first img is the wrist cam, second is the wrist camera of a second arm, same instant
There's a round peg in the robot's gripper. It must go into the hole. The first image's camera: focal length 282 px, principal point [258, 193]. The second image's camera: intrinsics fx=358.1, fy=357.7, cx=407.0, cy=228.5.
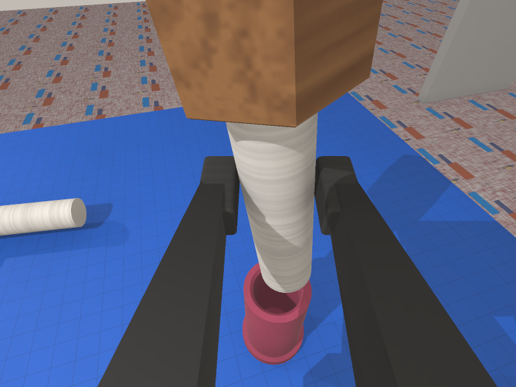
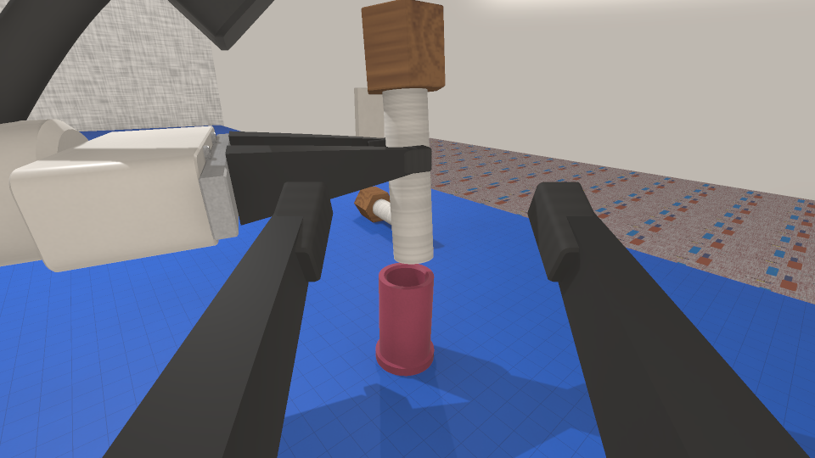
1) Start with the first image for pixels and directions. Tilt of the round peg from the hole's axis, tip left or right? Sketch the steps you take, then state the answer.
Tip at [285, 268]
50 mm back along its center line: [275, 165]
If it were straight, that would be at [301, 160]
The difference has a component of 24.4 px left
At about 4.3 px/mm, that's 24.4 / 4.3 = 5.7 mm
Its rear end leans asin(5.7 / 50) = 7° that way, so its tip points right
Answer: right
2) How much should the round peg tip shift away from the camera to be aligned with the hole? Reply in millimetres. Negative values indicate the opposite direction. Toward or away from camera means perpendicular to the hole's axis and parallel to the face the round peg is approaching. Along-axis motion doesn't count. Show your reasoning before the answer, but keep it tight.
The first image: tip at [285, 268], hole at [277, 287]
The second image: tip at [413, 256], hole at [406, 274]
Let g be the gap along the axis, d the offset away from the first image's camera, and s the offset to the right in the first image
s ≈ 2.2 mm
In the first image it looks 6.9 mm out along the axis: 0.44 g + 0.9 d - 0.02 s = 6.9
In the second image it looks 8.3 mm out along the axis: 0.87 g + 0.12 d - 0.47 s = 8.3
Solving: g = 10.4 mm, d = 2.6 mm
Answer: -2.6
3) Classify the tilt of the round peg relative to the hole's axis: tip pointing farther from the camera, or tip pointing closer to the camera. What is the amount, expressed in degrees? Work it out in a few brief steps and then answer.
If it were straight, the round peg would be seen about 30° from end-on
It's seen about 28° from end-on
Its rear end leans 30 - 28 = 2° closer to the camera, so its tip points farther from the camera
Answer: 2° farther
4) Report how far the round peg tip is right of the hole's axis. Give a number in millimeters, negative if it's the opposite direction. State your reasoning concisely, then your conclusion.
Tip at [285, 268], hole at [277, 287]
Gap along the axis ≈ 10.4 mm
Pushed straight in, it lands at [284, 282]
Its miss has a component of 5.8 px right
Scale that way ≈ 2.62 px/mm
Offset = 5.8 / 2.62 = 2.2 mm
Answer: 2.2
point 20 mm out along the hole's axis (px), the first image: [280, 259]
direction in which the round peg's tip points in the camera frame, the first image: [0.12, 0.67, 0.73]
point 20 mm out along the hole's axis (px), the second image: [407, 235]
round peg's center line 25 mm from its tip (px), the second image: [410, 202]
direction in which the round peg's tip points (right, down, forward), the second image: [0.05, 0.96, 0.28]
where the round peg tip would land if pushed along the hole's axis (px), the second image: [413, 276]
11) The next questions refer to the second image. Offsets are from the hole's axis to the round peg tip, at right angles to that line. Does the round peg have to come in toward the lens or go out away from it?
out
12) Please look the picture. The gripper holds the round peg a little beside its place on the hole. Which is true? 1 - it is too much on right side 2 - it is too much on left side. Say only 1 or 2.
1
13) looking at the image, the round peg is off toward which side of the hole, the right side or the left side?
the right side
